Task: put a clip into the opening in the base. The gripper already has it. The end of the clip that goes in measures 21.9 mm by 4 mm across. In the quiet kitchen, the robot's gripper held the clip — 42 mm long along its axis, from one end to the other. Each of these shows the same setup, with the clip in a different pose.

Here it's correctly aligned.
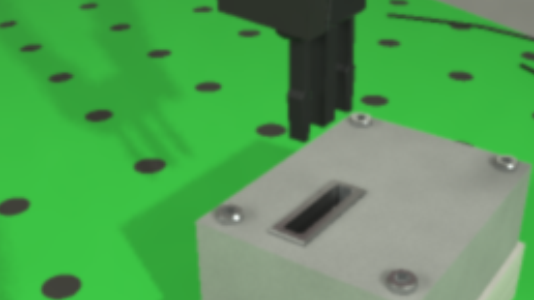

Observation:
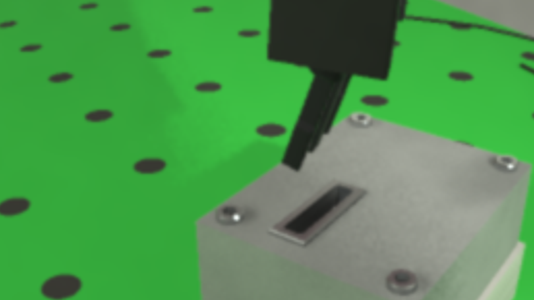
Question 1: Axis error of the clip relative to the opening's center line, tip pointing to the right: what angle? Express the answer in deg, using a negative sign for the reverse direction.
-18
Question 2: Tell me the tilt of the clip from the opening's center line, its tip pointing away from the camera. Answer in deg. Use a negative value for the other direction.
7
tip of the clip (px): (306, 146)
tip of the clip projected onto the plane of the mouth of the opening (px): (305, 219)

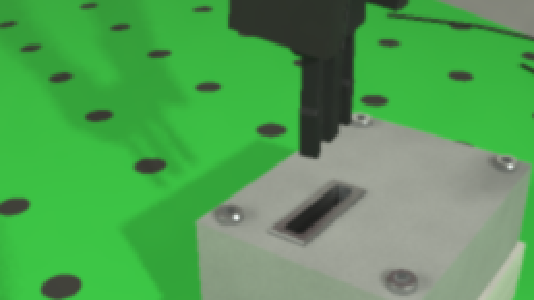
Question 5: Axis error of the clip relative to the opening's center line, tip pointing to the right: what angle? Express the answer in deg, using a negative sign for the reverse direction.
-1
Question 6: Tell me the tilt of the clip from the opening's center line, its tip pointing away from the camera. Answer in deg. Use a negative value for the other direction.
0
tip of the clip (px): (326, 138)
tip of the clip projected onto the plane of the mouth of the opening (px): (324, 212)

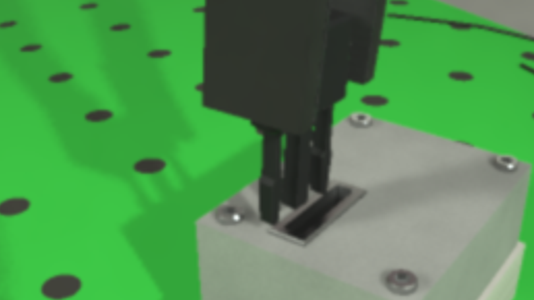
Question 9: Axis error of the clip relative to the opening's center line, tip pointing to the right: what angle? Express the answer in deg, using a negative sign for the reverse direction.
-3
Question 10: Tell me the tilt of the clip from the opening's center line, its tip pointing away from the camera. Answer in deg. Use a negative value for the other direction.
0
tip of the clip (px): (294, 204)
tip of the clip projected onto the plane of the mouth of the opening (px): (294, 216)

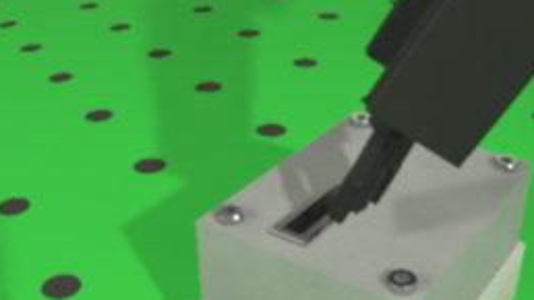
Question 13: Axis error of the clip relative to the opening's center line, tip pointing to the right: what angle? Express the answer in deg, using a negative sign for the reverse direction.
-25
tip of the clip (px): (353, 207)
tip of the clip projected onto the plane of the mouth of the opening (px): (352, 223)
